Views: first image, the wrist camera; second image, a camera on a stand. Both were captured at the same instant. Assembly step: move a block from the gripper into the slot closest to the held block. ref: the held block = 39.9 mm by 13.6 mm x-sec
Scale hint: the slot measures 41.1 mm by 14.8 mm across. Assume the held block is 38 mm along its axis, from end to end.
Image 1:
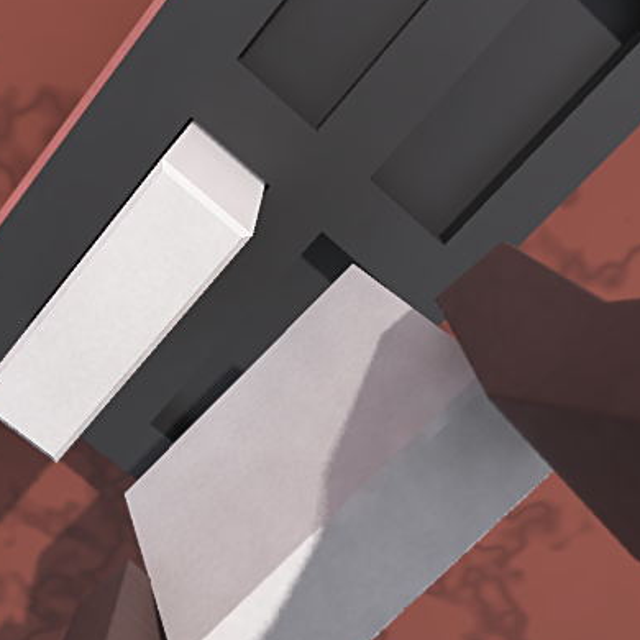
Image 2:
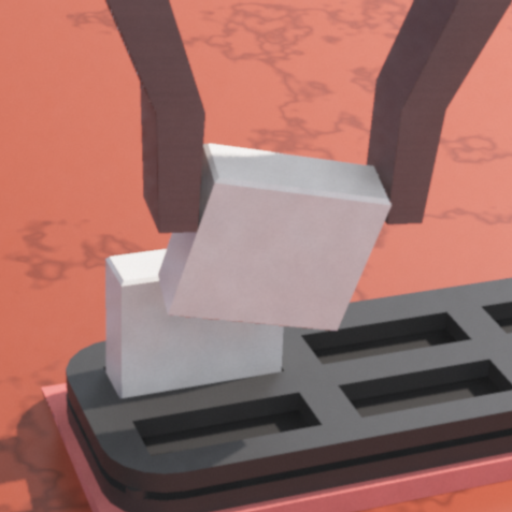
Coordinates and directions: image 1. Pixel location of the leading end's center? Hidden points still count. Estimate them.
[270, 412]
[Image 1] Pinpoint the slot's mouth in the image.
[267, 362]
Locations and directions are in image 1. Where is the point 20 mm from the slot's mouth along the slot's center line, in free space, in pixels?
[261, 412]
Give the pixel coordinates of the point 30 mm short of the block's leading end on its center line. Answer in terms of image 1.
[348, 524]
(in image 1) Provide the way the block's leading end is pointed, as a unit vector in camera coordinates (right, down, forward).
[-0.22, -0.40, 0.89]
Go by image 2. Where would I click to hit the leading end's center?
[247, 305]
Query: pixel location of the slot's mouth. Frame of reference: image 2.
[227, 423]
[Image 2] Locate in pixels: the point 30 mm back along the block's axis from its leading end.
[287, 200]
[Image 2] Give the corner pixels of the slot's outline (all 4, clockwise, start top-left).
[132, 421], [299, 392], [322, 424], [150, 456]
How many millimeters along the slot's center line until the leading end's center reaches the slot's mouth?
29.7 mm
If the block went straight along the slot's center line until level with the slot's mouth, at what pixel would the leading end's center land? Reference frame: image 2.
[243, 416]
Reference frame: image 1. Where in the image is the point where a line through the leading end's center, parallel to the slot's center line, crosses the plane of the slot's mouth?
[278, 336]
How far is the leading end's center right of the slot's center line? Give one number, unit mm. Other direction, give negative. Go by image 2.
3.5
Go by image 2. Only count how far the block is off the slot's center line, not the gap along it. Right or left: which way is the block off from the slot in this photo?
It's off to the right.
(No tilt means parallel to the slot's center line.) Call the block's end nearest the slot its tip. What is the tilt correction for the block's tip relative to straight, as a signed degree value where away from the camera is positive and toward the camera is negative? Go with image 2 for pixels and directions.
-8°
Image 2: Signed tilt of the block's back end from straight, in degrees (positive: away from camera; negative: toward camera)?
-8°
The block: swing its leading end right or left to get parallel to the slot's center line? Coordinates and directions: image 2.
Right
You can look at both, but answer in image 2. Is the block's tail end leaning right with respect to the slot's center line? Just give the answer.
Yes
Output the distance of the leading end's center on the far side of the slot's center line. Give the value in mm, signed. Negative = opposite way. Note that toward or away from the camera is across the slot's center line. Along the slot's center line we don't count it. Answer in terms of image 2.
3.0
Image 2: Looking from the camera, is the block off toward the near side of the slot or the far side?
Far side
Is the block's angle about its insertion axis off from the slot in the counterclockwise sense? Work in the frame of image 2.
No.
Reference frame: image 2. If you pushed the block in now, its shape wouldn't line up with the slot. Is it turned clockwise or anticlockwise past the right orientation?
It's turned clockwise past it.
